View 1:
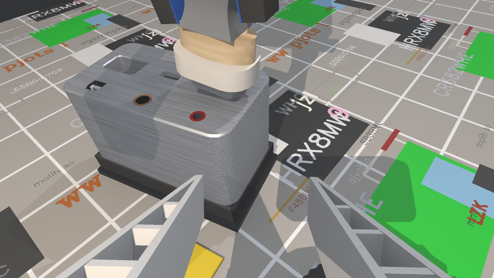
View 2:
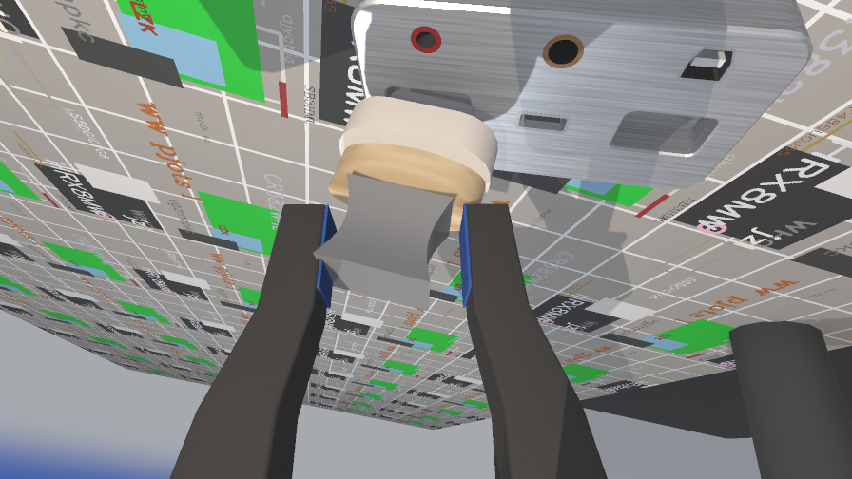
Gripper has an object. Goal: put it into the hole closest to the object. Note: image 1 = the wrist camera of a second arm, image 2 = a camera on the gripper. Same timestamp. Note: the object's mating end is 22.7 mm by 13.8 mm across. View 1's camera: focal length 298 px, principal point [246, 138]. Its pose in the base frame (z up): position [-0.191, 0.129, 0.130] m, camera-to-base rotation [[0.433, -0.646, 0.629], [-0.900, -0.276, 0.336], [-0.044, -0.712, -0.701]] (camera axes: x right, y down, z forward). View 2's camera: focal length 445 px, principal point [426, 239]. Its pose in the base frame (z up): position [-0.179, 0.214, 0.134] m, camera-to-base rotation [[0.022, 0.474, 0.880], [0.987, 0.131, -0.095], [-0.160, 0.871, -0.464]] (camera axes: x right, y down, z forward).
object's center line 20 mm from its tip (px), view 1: [216, 49]
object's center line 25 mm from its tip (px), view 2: [407, 186]
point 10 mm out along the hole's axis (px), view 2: [422, 137]
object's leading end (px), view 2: [432, 114]
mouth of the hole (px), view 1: [222, 88]

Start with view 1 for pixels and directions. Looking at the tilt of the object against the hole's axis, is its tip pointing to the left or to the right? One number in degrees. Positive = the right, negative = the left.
-5

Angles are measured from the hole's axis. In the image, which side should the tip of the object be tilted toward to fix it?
Right

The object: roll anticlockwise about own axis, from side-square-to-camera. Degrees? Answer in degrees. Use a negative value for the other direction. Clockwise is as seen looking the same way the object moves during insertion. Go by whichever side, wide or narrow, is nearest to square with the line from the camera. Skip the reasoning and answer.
-33
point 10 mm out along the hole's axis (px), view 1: [220, 71]
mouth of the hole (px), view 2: [427, 110]

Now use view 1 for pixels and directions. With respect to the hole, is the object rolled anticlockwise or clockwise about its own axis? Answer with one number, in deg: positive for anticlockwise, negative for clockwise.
-2

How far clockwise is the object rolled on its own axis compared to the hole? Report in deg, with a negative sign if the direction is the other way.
+2
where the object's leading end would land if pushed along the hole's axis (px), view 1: [218, 89]

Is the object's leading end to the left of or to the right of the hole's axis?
left

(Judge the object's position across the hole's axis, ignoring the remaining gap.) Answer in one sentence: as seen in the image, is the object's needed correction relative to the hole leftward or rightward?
Its needed correction is rightward.
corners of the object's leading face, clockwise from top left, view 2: [394, 88], [473, 104], [468, 137], [396, 122]
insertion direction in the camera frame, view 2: [0.16, -0.87, 0.46]
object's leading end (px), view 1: [218, 85]

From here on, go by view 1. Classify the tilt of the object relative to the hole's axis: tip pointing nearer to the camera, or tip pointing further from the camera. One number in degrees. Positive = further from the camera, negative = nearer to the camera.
+3

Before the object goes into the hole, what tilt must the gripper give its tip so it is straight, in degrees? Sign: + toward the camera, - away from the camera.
+3°
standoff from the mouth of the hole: 2 mm
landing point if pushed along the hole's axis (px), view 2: [433, 108]
